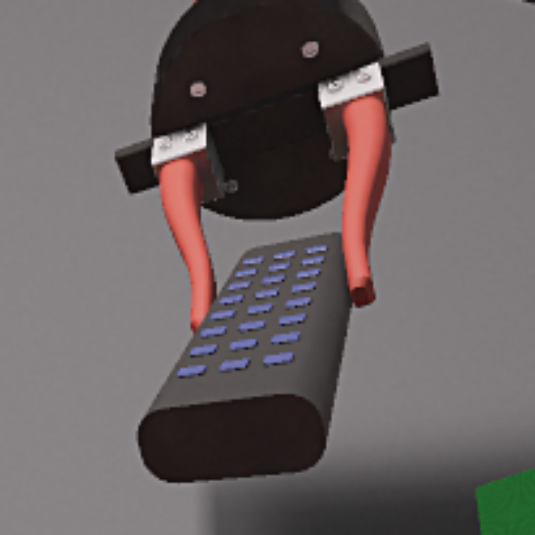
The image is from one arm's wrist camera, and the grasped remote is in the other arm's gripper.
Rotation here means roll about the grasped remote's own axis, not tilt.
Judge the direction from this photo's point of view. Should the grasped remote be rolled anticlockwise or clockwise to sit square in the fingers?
Anticlockwise
